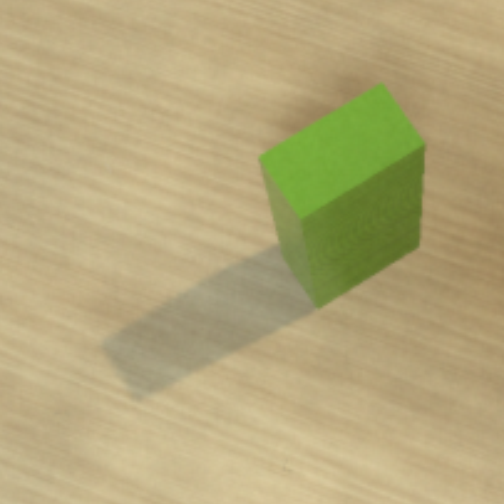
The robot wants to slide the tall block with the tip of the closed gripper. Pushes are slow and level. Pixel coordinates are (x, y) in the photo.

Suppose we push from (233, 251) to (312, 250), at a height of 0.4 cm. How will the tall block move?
It slides along with almost no turn.
